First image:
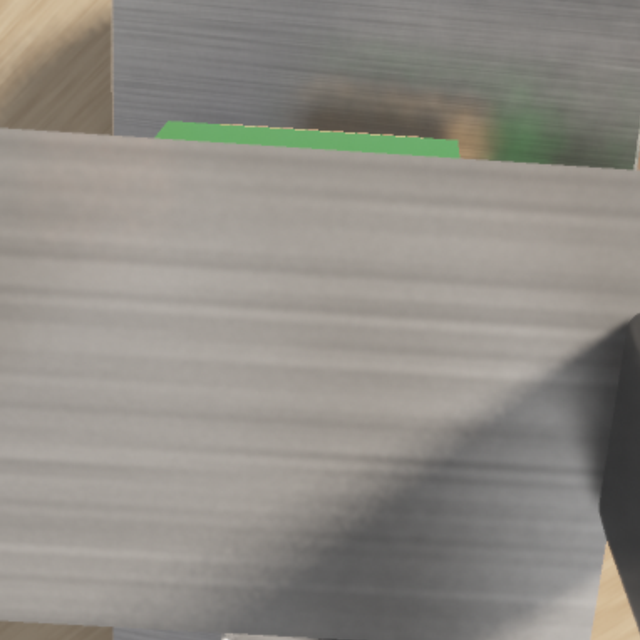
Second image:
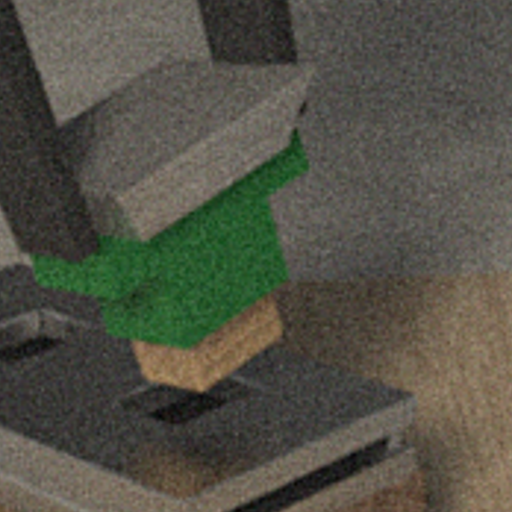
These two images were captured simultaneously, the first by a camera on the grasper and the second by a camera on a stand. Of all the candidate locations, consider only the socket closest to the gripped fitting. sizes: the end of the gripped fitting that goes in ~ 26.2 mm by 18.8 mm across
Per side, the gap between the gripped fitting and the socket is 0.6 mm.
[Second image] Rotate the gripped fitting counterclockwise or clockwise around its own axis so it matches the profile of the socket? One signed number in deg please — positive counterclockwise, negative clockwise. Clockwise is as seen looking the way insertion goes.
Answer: 0
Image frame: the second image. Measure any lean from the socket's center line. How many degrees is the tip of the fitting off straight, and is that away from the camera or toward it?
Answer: 3°, away from the camera
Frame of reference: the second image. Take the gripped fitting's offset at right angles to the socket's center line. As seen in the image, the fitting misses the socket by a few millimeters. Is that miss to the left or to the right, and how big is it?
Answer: To the right, 6.0 mm
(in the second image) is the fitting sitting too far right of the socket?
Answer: yes
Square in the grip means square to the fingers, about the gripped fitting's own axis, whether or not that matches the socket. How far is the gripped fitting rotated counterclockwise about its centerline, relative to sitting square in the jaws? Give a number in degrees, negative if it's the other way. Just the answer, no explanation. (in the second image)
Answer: 0
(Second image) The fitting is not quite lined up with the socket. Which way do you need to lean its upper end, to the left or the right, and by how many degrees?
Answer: To the right, 13°
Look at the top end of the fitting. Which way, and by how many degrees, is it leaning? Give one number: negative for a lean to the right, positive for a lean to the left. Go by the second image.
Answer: +13°
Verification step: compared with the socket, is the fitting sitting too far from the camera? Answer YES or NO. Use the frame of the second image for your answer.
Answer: NO
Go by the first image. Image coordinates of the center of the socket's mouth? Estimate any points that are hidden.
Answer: (332, 255)
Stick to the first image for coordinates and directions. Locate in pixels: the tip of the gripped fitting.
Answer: (318, 202)
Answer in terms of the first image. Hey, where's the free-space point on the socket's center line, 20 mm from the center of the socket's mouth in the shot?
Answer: (288, 291)
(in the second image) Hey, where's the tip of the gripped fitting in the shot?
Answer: (213, 357)
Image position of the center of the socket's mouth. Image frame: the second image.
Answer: (187, 394)
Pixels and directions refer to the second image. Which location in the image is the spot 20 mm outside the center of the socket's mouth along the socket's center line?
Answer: (184, 309)
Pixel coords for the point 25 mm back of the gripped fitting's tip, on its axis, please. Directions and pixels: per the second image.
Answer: (183, 254)
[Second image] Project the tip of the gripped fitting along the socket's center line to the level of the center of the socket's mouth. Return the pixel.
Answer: (215, 407)
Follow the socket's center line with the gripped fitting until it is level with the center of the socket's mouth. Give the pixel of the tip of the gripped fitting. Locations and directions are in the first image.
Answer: (343, 187)
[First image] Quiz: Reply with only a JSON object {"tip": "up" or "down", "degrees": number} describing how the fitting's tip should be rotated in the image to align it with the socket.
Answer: {"tip": "down", "degrees": 8}
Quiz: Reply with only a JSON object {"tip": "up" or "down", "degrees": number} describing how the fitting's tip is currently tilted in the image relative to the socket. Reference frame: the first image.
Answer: {"tip": "up", "degrees": 8}
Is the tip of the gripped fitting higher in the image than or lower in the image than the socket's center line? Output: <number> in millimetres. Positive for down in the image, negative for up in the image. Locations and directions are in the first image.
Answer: -9.4
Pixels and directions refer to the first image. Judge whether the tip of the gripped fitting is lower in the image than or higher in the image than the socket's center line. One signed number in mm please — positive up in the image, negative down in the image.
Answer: 9.4
